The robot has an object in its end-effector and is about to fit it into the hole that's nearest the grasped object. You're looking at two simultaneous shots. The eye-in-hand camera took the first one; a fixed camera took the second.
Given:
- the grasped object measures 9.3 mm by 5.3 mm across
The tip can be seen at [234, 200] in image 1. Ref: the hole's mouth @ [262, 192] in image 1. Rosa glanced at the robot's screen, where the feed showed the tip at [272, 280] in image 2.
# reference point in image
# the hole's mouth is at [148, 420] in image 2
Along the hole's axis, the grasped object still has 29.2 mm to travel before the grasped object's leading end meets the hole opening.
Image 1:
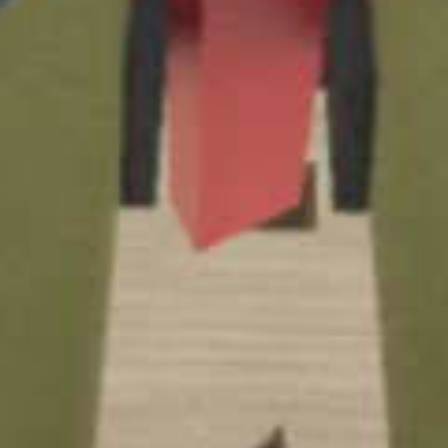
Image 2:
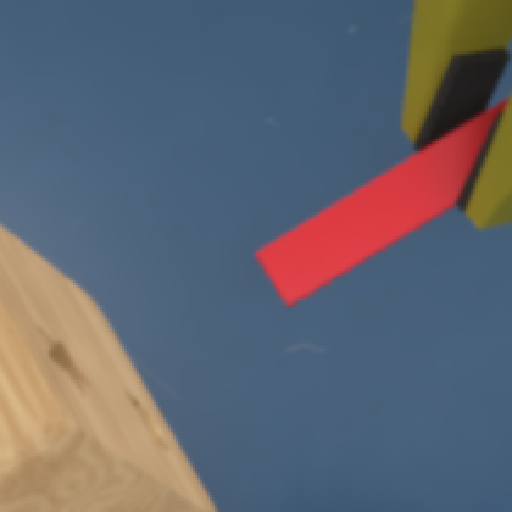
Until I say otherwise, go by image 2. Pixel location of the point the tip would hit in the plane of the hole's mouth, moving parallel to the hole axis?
[121, 392]
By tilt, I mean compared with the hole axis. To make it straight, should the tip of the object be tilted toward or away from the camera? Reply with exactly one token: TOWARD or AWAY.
AWAY
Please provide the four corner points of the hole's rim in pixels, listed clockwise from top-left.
[124, 388], [143, 402], [172, 452], [153, 439]
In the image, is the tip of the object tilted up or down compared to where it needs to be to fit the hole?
up
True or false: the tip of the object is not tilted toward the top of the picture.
False
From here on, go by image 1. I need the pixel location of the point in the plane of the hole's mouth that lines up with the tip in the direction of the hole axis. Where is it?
[228, 260]
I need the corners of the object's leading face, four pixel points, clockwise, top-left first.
[167, 196], [270, 147], [300, 204], [196, 255]
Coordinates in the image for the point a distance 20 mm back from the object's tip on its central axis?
[241, 99]
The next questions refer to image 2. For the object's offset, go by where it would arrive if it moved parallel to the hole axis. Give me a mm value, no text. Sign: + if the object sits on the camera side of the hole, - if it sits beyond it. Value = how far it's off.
3.8
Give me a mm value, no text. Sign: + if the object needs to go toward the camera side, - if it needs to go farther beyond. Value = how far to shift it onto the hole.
-3.8
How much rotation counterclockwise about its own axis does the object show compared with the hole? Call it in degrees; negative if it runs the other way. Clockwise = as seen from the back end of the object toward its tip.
28
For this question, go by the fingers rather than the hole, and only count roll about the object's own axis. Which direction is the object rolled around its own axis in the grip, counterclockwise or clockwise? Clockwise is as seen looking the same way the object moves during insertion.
Counterclockwise
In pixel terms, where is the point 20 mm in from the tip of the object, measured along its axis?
[384, 211]
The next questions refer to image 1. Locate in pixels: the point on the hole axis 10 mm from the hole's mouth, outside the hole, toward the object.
[265, 171]
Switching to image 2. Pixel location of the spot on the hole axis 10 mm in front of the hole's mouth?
[198, 383]
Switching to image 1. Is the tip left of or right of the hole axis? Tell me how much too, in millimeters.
3.2 mm left
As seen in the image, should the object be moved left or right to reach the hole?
Right
